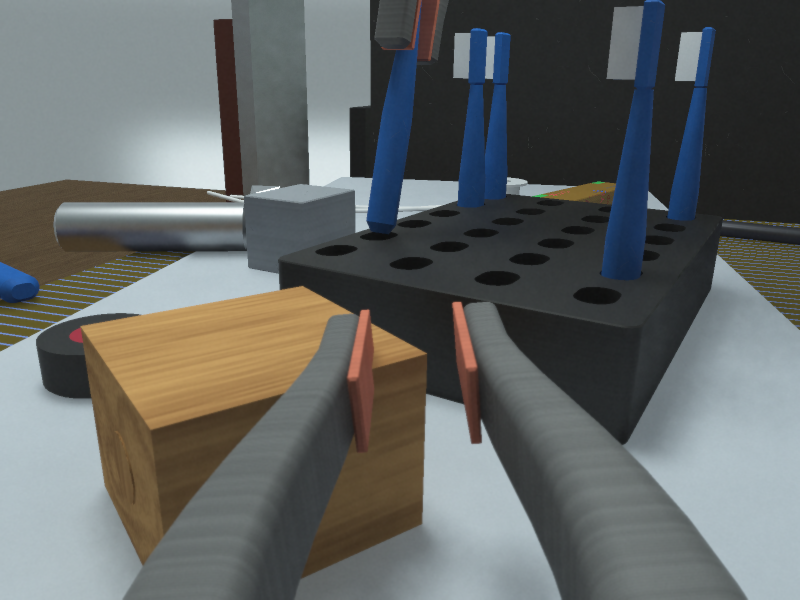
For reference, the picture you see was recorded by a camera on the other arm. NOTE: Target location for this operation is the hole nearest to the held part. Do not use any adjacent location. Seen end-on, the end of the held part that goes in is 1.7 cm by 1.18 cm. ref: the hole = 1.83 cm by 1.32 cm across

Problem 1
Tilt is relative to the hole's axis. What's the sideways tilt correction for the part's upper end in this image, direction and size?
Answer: Left, 8°

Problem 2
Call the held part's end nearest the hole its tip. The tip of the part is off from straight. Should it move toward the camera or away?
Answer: away
